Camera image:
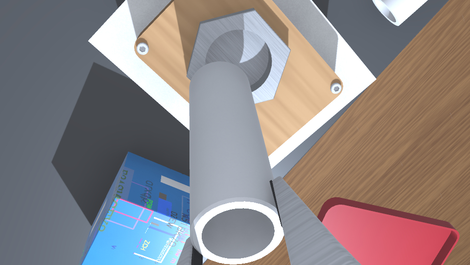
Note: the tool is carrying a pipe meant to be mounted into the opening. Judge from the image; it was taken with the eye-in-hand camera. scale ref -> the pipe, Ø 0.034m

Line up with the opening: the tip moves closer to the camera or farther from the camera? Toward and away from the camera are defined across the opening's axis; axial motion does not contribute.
Closer
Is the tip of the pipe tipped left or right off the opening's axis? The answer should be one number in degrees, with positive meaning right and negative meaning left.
2.9
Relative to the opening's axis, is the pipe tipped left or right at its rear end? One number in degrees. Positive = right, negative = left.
-2.9
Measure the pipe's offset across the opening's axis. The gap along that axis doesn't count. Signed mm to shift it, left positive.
-14 mm
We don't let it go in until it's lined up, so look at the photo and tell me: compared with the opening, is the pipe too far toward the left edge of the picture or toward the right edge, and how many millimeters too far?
Toward the left edge, 14 mm
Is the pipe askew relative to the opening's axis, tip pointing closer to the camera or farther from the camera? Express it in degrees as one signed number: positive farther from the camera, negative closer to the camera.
-9.3
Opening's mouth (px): (238, 63)
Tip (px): (219, 89)
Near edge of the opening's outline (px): (229, 31)
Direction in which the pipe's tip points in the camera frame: [-0.09, -0.57, 0.82]
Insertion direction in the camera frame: [-0.10, -0.42, 0.90]
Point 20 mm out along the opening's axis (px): (242, 73)
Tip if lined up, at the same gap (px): (239, 65)
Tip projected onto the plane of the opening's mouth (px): (219, 87)
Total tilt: 9.8°
